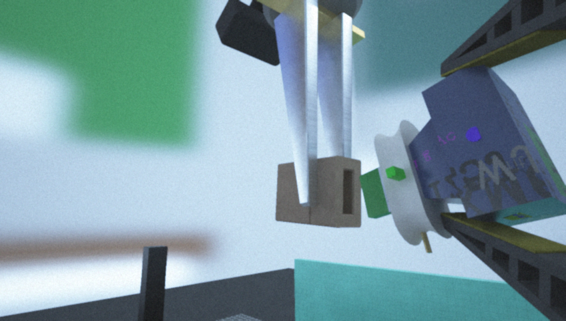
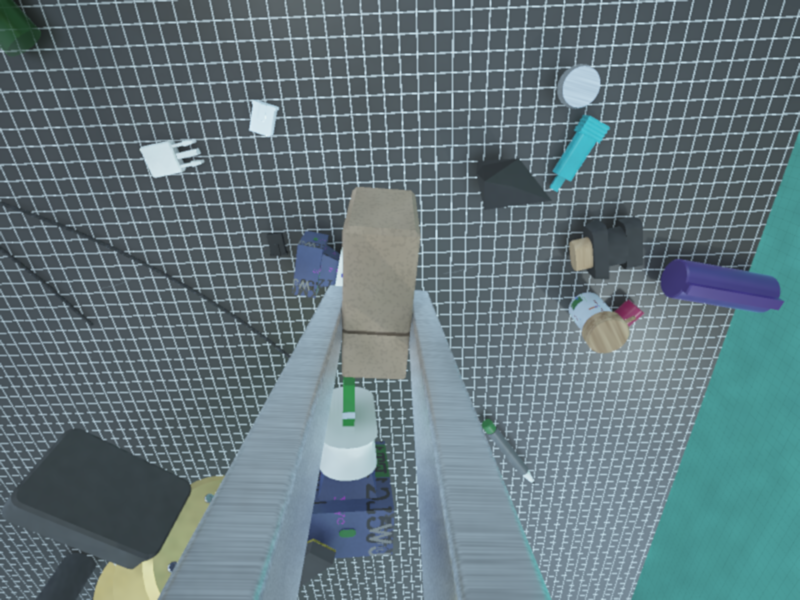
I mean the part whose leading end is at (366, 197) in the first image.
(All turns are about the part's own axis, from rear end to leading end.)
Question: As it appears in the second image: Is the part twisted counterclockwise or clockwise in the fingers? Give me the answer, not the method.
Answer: Counterclockwise
